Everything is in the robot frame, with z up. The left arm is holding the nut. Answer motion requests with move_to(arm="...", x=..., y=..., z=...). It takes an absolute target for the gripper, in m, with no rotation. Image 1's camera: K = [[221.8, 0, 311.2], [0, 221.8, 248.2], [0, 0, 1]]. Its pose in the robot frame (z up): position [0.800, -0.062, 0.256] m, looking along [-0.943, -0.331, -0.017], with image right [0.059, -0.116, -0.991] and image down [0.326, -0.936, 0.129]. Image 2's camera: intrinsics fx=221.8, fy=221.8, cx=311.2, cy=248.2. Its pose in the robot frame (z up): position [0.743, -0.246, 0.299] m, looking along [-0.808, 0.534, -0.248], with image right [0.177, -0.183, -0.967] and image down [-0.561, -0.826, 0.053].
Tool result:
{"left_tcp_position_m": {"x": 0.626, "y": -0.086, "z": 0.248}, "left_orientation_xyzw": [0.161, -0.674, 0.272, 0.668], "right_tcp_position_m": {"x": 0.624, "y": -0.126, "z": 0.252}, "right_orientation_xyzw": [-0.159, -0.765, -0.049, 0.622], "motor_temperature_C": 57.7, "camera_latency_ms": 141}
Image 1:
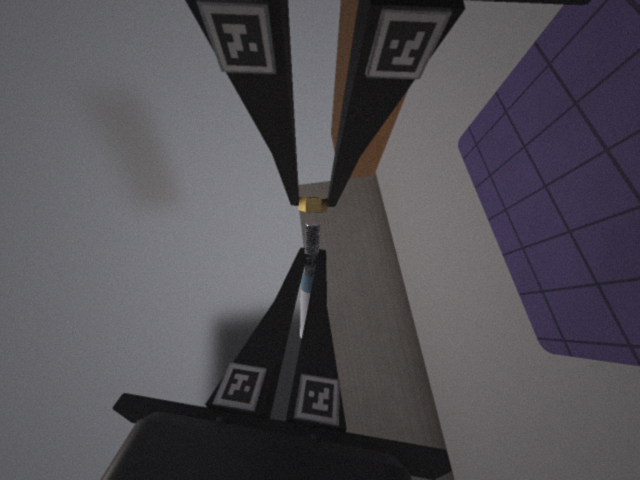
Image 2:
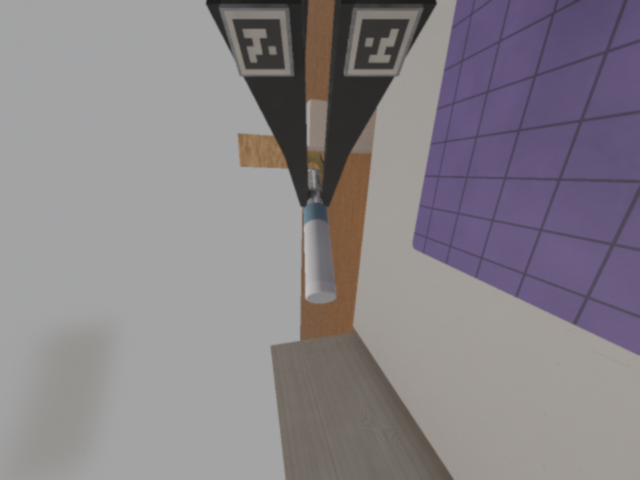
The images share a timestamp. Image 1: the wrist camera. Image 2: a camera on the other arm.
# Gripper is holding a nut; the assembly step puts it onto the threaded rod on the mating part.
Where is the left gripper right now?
{"x": 0.626, "y": -0.086, "z": 0.248}

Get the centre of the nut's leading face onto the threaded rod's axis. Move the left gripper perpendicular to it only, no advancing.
move_to(arm="left", x=0.628, y=-0.086, z=0.248)

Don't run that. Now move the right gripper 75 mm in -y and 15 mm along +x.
move_to(arm="right", x=0.639, y=-0.201, z=0.252)
